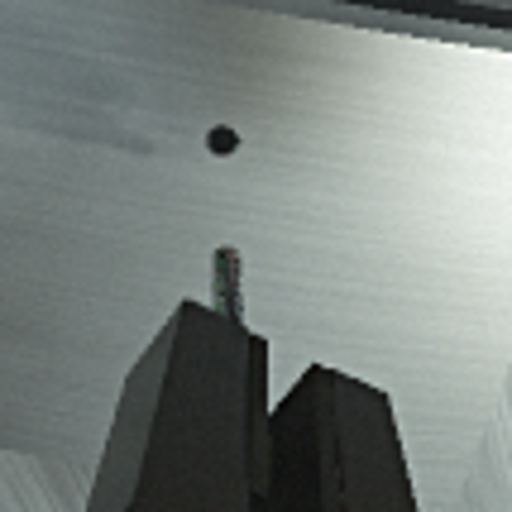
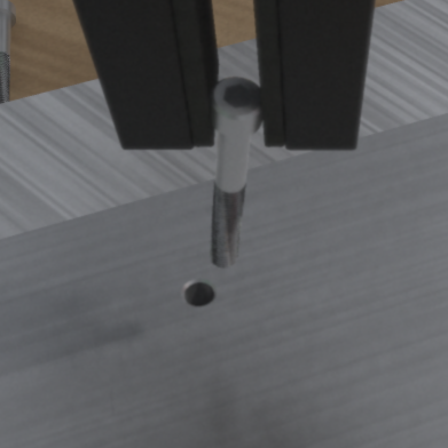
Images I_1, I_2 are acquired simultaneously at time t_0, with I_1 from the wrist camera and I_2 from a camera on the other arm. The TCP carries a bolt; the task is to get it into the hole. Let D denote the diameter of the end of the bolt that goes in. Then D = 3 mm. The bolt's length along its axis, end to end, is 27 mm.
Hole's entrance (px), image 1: (222, 141)
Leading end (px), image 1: (226, 255)
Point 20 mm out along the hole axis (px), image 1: (216, 231)
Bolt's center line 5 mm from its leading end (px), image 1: (227, 288)
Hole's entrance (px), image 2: (198, 292)
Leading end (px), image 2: (223, 257)
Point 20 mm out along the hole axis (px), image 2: (179, 176)
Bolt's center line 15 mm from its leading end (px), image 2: (230, 174)
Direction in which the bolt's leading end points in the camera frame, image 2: [-0.17, 0.41, 0.89]
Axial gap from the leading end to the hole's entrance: 13 mm
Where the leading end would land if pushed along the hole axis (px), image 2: (233, 330)
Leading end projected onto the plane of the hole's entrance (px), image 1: (229, 194)

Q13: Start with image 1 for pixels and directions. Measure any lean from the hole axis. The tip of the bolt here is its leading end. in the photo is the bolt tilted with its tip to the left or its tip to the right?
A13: left

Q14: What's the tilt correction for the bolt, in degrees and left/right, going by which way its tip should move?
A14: 3° right

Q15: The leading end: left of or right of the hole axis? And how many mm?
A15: 1 mm right

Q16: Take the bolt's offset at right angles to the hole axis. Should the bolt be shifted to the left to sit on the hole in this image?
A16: Yes

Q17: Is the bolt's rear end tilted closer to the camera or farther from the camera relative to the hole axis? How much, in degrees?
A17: 10 deg farther

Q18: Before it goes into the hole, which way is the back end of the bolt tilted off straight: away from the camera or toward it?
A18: The back end is tilted 10° away from the camera.

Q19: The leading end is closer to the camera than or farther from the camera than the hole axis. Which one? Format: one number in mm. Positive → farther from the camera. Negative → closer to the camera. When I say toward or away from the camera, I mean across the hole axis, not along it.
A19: +7

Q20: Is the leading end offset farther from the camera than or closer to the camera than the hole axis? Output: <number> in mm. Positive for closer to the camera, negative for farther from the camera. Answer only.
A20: -7
